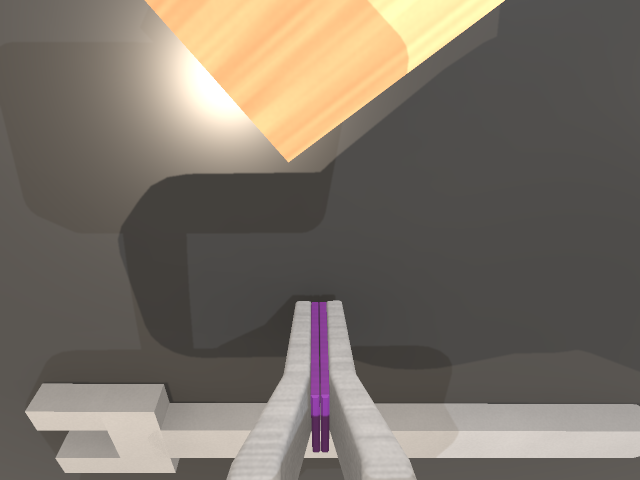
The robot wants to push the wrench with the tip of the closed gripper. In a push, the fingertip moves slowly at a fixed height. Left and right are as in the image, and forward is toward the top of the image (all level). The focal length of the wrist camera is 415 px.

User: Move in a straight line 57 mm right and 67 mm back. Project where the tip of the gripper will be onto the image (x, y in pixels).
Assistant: (468, 451)

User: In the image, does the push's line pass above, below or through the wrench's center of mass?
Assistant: Above it

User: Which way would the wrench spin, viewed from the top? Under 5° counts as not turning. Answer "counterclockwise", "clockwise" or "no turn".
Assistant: clockwise
